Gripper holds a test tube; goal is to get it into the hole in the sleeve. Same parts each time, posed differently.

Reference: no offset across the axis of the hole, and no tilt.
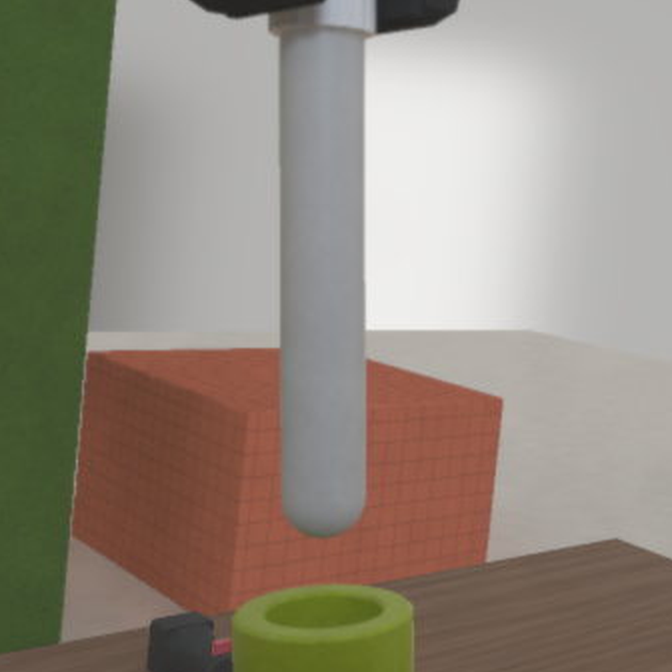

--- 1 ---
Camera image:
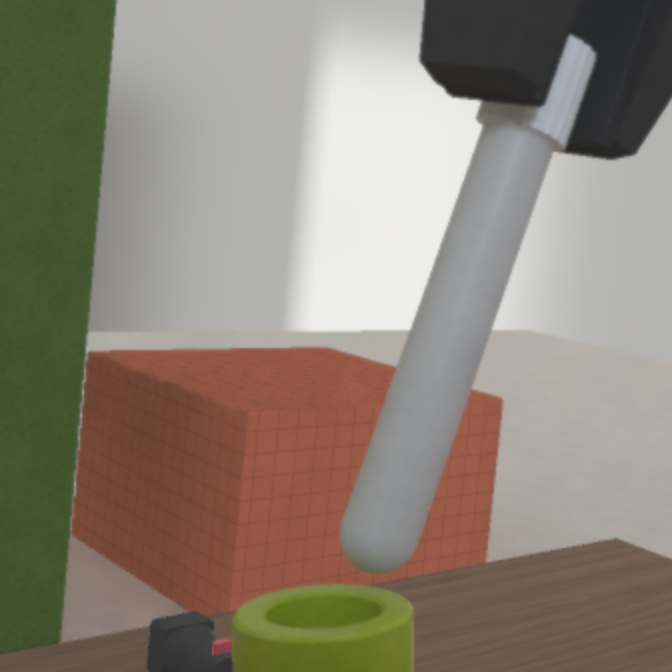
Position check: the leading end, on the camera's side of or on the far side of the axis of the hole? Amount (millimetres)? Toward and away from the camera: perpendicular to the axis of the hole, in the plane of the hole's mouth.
Far side, 6.4 mm
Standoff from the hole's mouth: 1.7 mm
